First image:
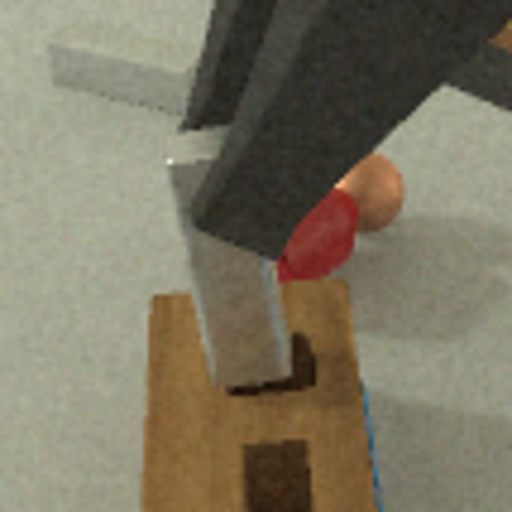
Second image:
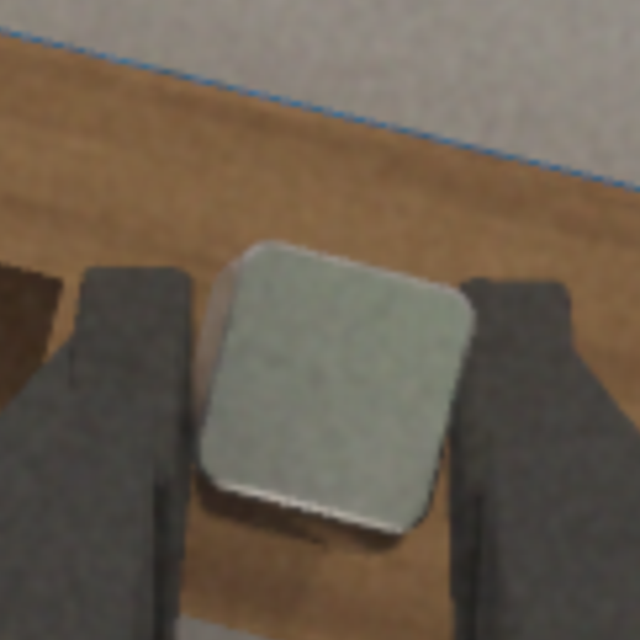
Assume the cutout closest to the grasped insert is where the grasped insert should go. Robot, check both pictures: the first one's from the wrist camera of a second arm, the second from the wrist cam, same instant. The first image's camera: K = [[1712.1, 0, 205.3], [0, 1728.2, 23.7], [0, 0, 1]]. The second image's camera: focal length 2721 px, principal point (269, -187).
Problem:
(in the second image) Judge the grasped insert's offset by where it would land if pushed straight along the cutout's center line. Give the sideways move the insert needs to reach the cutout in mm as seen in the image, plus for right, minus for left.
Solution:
+1.7 mm
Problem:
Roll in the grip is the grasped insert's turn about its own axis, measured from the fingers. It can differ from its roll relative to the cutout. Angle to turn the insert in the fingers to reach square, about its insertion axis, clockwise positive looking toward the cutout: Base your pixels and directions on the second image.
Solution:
-12°
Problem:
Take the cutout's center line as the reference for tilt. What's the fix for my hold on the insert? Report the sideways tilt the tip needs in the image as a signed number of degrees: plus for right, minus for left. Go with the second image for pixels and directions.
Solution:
11°
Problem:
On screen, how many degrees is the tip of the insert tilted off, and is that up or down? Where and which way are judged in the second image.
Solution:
2°, down
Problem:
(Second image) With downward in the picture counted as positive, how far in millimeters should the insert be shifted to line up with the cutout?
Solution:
+3.4 mm
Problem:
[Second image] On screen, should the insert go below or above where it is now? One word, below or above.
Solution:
below
